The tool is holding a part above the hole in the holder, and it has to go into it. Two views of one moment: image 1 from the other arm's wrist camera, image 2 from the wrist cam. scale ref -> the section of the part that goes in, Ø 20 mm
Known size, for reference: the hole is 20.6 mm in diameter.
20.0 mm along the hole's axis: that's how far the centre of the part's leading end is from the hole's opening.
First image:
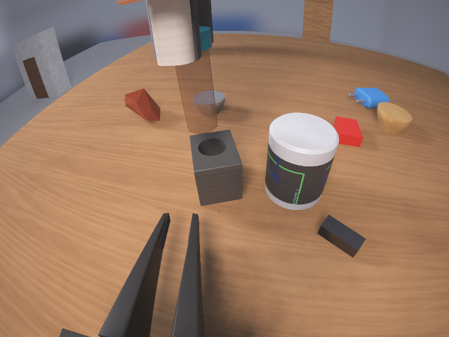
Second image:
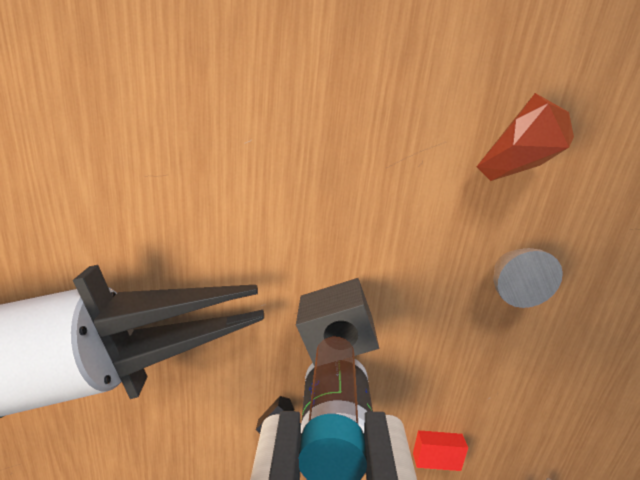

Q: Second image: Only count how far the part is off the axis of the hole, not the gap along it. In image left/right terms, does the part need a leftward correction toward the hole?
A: No
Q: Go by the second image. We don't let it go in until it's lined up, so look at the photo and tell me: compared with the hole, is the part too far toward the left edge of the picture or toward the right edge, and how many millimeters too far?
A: Toward the left edge, 3.5 mm
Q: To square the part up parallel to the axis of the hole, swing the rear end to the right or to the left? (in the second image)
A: right
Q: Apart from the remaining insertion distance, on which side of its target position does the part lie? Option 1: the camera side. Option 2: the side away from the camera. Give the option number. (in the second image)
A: 1
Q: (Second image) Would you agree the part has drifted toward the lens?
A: Yes
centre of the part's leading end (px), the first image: (202,125)
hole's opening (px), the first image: (212,146)
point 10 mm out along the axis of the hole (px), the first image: (210,135)
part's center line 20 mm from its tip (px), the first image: (198,99)
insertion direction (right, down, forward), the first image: [0.04, 0.73, 0.68]
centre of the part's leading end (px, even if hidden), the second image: (335,351)
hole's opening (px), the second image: (340,335)
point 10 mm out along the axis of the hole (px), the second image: (341,346)
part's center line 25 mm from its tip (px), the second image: (334,385)
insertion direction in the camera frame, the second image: [0.02, -0.33, 0.94]
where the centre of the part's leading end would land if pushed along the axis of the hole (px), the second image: (334,329)
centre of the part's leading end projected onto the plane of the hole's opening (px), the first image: (205,149)
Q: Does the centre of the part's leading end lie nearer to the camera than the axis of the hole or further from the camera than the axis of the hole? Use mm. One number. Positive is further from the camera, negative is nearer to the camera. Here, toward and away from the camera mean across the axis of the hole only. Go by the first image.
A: -2.5
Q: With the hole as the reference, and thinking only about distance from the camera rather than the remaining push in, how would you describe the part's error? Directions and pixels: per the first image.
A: Closer to the camera than the target
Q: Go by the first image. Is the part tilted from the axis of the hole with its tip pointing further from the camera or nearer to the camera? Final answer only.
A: further
